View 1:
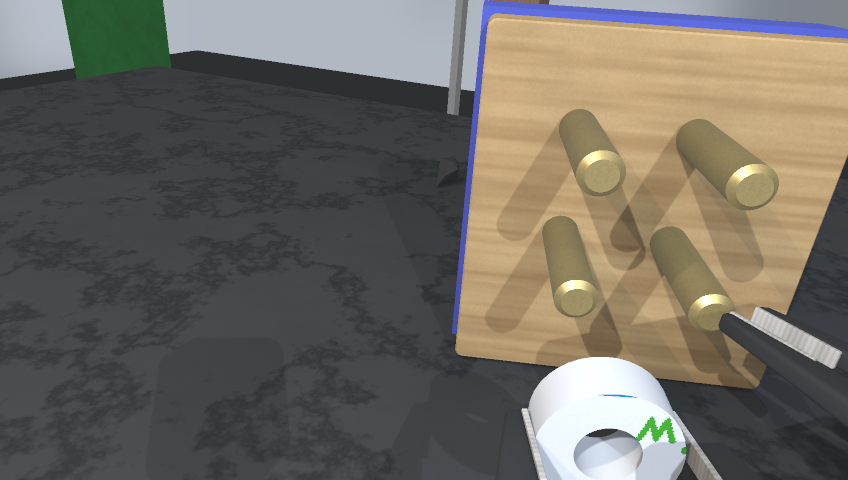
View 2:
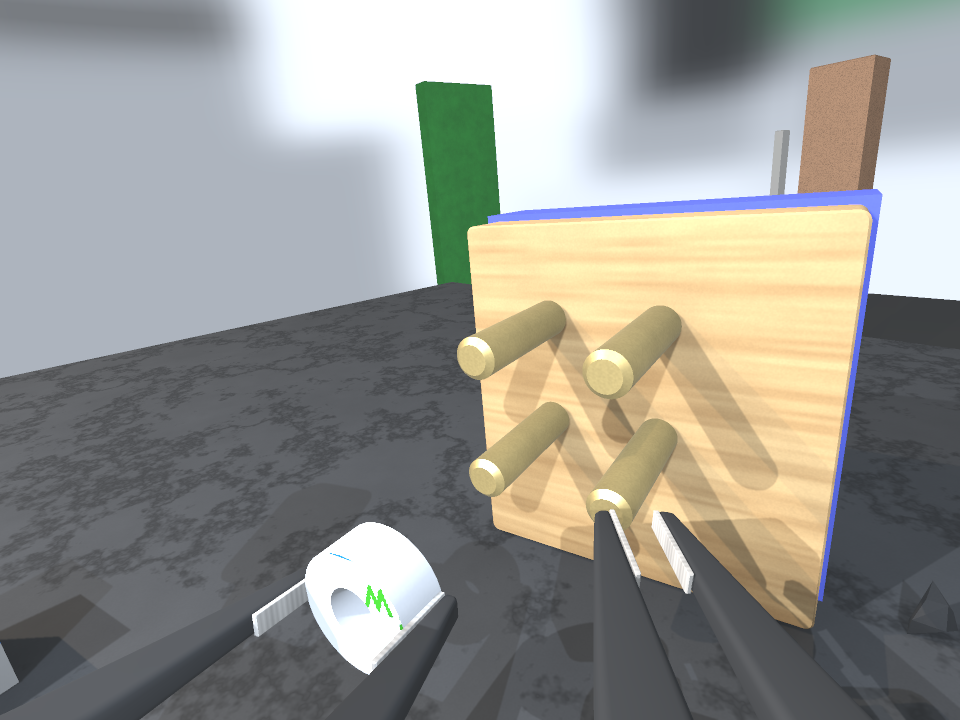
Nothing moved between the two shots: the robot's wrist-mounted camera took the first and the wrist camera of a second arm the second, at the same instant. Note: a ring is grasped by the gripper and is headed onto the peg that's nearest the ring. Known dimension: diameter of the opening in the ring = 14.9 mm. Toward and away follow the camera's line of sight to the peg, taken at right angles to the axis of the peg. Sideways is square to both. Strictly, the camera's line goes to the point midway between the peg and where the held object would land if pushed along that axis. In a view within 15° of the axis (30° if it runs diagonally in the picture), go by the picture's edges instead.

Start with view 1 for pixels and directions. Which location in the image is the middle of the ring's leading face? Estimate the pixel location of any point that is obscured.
[596, 413]

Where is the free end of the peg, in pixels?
[576, 302]

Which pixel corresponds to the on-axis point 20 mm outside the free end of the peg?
[585, 340]

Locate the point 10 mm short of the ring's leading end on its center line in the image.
[604, 442]

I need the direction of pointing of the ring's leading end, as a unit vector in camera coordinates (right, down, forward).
[0.09, -0.39, 0.91]

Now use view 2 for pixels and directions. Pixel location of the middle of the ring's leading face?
[392, 579]

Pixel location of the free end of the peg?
[483, 481]

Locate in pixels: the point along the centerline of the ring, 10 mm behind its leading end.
[364, 605]

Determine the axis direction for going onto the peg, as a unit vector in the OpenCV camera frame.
[0.54, -0.30, 0.78]

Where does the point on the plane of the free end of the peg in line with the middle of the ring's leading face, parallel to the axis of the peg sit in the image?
[484, 493]

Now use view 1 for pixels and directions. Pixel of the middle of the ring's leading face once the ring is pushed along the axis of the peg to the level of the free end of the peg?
[574, 314]

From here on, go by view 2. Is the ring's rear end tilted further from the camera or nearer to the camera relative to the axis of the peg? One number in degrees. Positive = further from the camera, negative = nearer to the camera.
-2.1

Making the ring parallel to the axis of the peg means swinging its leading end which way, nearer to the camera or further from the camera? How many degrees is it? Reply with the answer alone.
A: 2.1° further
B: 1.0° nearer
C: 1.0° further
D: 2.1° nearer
D

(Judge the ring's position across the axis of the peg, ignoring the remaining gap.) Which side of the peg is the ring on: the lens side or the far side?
the far side

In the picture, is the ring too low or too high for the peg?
It's too low in the picture.

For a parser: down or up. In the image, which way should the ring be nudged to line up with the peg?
up

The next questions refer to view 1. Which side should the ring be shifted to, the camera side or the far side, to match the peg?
The camera side, 4 mm.

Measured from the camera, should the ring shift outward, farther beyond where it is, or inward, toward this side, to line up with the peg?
Inward
